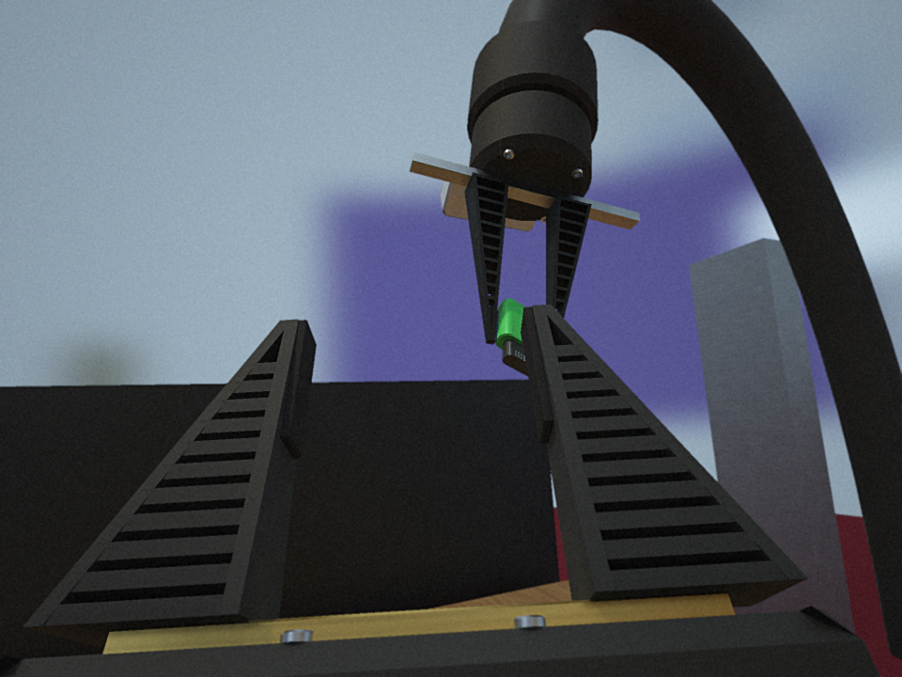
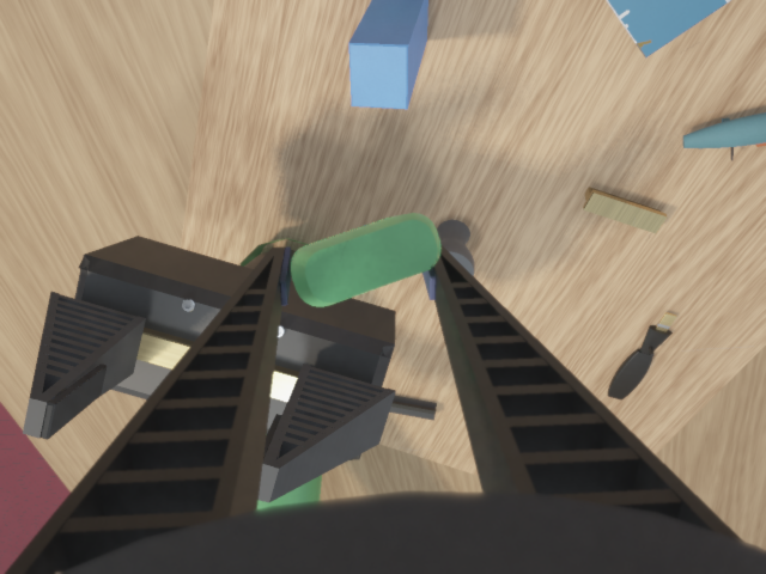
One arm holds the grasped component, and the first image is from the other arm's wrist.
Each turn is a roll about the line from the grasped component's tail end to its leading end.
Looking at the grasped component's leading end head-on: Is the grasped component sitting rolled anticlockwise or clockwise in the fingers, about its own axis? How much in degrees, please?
17 degrees clockwise
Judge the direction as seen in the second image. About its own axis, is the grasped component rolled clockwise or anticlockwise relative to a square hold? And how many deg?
17 degrees anticlockwise
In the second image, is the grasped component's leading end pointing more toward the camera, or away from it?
Away
